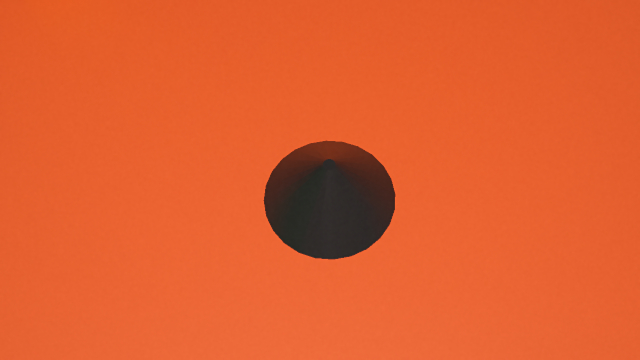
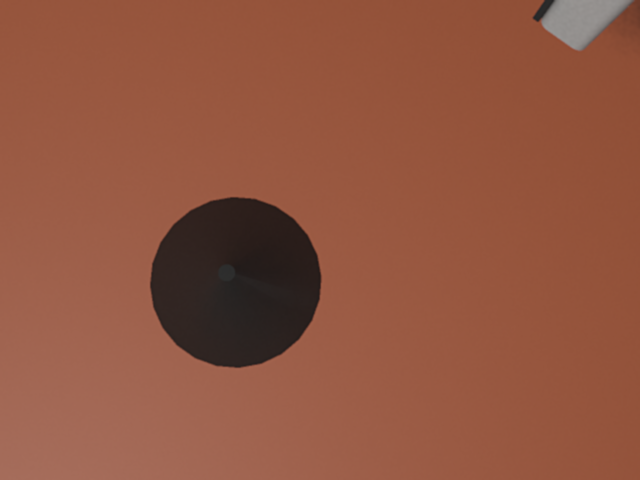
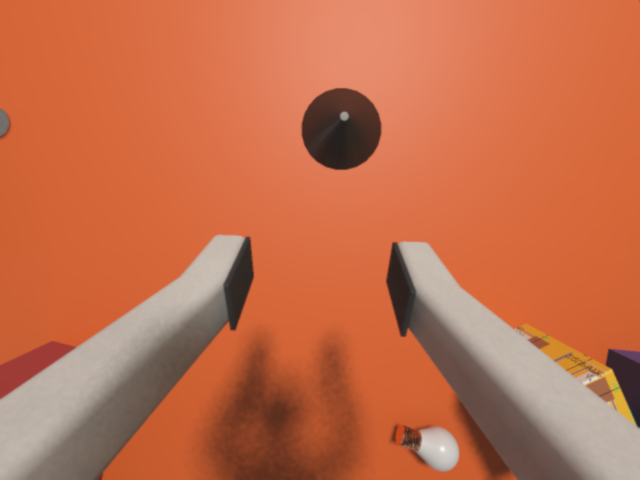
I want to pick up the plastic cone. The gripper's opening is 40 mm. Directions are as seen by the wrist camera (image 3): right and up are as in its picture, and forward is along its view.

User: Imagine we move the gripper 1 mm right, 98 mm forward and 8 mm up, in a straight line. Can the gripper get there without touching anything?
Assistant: Yes

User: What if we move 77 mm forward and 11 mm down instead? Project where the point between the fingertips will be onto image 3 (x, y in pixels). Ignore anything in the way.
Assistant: (320, 270)

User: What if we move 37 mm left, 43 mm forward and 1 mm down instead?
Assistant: (234, 256)

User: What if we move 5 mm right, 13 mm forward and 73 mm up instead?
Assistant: (334, 39)

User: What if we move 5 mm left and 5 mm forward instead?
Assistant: (303, 258)

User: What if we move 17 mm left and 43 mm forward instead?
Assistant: (280, 253)

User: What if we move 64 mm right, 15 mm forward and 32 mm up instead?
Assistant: (505, 162)

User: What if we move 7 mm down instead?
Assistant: (320, 281)

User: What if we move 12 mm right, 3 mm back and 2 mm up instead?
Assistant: (363, 254)
